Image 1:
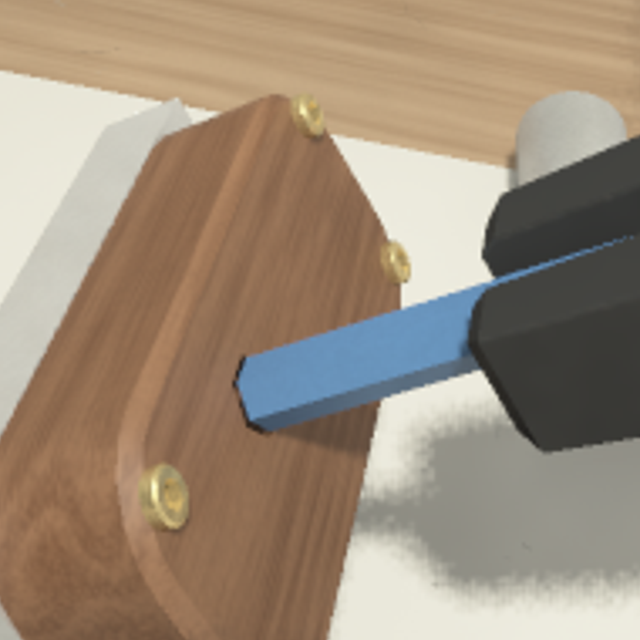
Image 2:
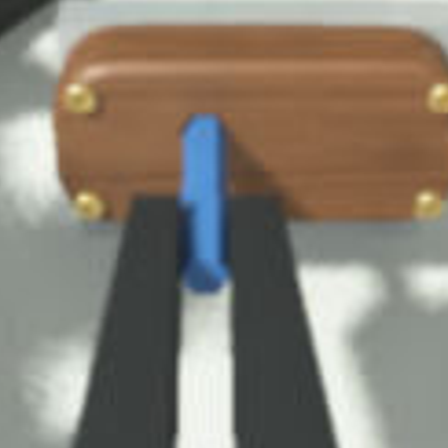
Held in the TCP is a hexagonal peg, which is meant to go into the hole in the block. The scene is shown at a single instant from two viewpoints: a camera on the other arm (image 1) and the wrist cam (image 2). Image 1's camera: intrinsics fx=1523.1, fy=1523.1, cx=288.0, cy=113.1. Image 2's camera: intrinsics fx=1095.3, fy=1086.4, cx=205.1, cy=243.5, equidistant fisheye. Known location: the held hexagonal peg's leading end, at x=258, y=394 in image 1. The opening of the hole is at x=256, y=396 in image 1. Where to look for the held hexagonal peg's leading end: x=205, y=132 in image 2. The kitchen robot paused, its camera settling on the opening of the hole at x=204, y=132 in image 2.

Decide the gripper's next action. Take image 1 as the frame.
It's lined up and straight, so slide it straight in.
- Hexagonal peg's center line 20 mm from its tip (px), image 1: x=452, y=335
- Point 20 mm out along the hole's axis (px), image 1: x=451, y=337
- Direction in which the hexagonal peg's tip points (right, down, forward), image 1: [-0.85, 0.33, 0.41]
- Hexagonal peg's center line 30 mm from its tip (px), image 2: x=205, y=243
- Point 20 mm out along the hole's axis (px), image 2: x=203, y=202
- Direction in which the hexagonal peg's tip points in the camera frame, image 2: [0.00, -0.61, 0.79]
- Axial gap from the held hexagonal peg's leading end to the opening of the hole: 0.0002 m
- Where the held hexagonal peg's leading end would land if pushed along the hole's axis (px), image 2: x=205, y=132
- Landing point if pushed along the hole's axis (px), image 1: x=256, y=395
